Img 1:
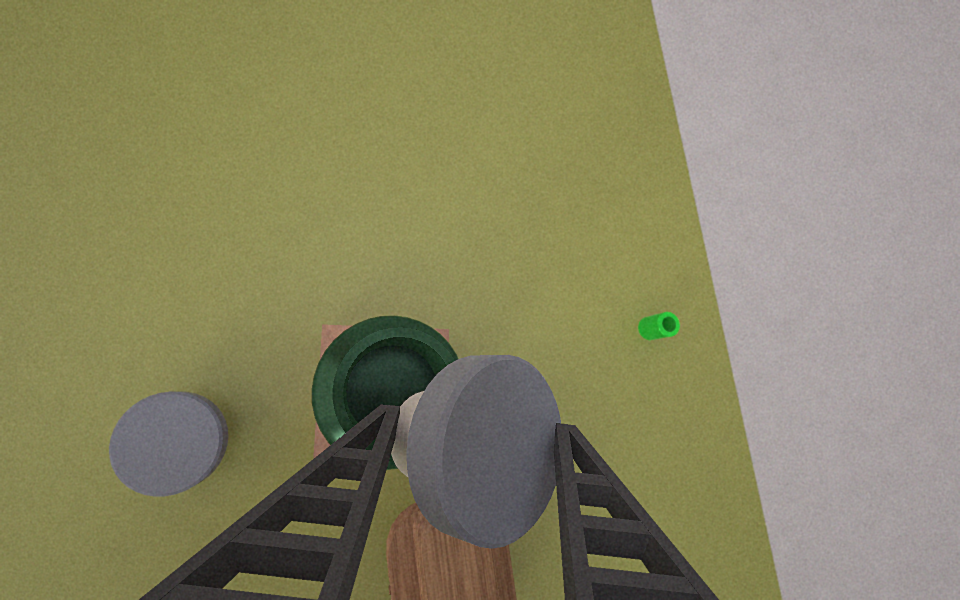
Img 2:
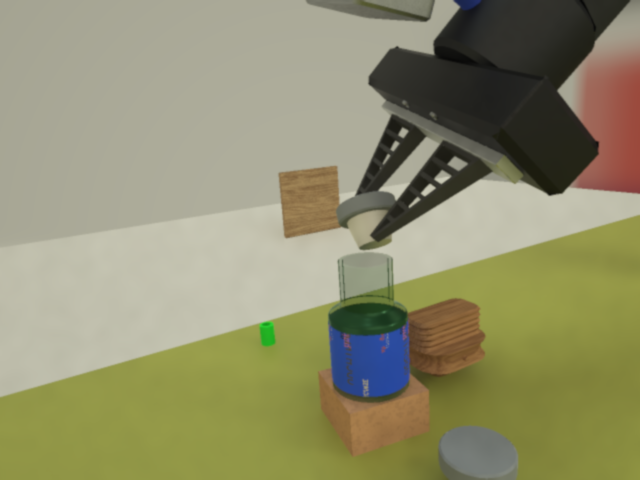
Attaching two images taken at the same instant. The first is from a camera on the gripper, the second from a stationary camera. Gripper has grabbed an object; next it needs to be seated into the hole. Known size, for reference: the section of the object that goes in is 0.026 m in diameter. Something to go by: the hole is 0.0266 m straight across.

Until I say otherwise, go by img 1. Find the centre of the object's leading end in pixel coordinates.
(425, 434)
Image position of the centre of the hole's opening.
(399, 390)
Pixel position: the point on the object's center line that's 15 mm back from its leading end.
(469, 441)
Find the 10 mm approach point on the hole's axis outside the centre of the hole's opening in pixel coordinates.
(402, 390)
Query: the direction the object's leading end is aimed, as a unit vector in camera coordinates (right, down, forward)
[-0.70, 0.09, 0.71]
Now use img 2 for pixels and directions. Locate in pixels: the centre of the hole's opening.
(365, 259)
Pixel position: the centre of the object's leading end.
(375, 244)
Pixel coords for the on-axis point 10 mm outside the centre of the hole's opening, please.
(364, 242)
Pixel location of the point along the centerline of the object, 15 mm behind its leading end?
(369, 221)
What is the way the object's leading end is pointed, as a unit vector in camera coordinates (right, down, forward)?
[0.21, 0.94, -0.26]
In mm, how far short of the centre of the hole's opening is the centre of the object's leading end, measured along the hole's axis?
6 mm
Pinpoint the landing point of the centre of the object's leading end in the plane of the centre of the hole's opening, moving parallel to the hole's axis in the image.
(375, 254)
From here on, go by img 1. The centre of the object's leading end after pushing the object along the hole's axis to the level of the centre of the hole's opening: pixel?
(422, 432)
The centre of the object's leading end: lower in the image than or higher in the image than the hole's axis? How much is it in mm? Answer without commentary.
10 mm lower
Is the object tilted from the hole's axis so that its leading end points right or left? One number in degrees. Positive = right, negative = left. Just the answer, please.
-31
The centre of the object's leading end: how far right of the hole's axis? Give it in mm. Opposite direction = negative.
6
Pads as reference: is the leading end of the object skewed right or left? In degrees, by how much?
44° left
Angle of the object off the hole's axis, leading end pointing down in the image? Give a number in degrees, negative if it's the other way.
-2
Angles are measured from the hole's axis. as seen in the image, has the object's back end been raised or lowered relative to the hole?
it's been lowered.
